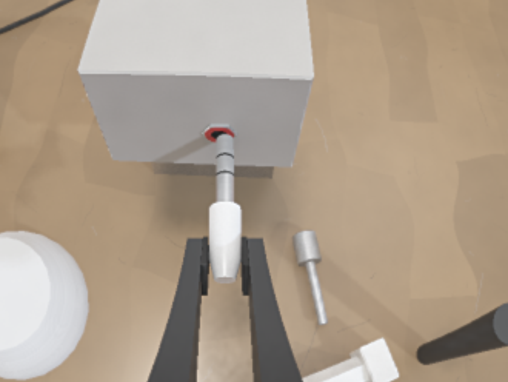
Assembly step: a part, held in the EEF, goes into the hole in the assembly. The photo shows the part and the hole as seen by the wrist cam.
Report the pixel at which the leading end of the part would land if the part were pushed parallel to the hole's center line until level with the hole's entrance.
[225, 133]

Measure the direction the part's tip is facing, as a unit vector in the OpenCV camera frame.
[0.00, -0.83, 0.56]

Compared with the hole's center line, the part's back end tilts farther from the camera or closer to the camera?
closer

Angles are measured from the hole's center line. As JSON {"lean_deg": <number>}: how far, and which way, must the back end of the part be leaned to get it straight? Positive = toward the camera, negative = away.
{"lean_deg": -3.0}

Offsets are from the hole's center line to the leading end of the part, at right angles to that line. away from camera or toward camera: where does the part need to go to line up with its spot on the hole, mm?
away from camera, 1.7 mm

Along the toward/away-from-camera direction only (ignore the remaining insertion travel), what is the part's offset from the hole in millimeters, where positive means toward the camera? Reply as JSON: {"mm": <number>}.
{"mm": 1.7}

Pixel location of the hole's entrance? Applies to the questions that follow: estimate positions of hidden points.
[219, 135]

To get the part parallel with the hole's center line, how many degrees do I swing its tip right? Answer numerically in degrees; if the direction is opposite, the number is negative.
+2.4

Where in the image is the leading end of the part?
[225, 137]

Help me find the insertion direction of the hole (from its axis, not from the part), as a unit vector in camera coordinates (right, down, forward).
[0.04, -0.85, 0.52]
